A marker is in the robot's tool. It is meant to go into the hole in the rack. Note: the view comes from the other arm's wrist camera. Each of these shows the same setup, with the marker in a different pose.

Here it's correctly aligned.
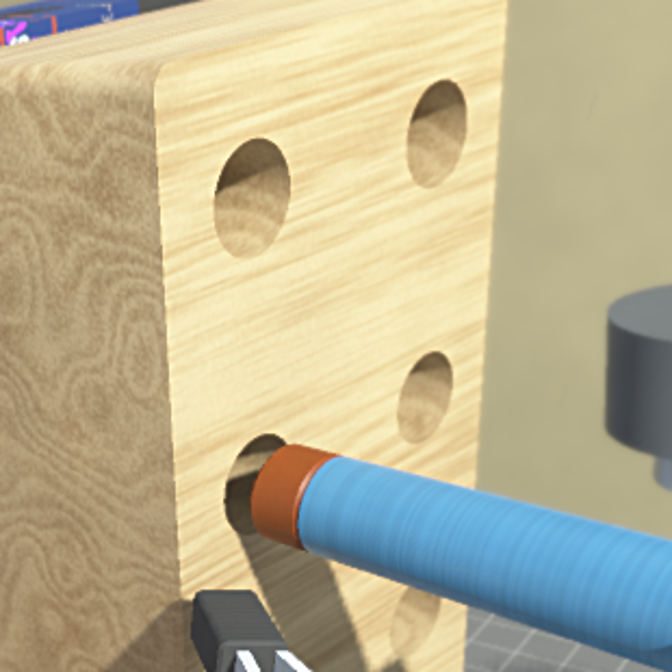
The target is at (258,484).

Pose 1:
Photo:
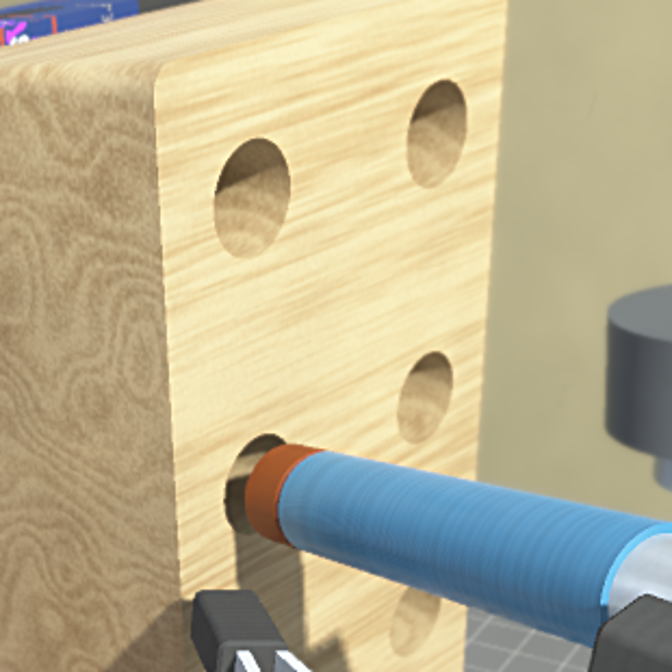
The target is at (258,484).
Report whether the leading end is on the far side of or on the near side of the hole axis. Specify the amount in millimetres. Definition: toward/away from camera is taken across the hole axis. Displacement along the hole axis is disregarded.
0.0 mm
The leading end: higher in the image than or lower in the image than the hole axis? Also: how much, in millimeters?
0.0 mm
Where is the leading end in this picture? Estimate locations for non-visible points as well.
(282,491)
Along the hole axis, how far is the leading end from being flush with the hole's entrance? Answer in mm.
4.2 mm

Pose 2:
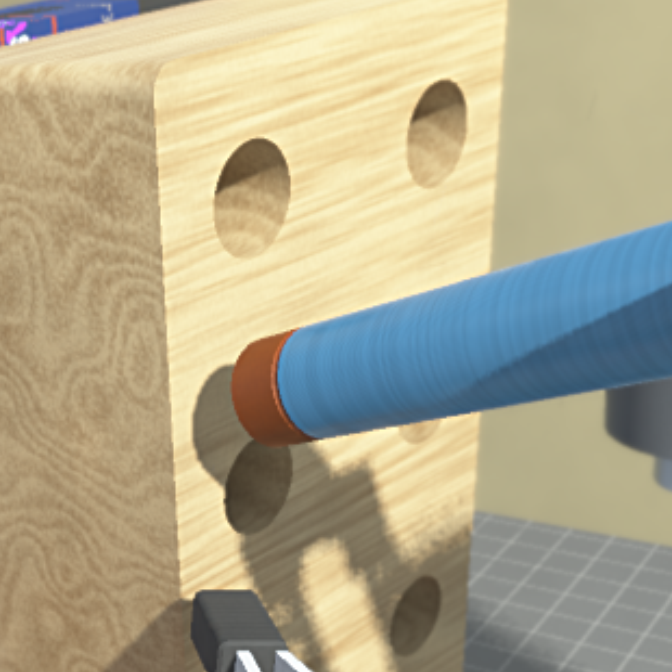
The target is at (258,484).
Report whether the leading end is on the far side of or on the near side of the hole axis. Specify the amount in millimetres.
Near side, 16.6 mm
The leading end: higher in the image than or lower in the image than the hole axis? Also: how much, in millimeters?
Higher, 11.7 mm
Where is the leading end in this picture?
(267,394)
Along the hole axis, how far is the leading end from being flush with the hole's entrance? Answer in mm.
9.2 mm
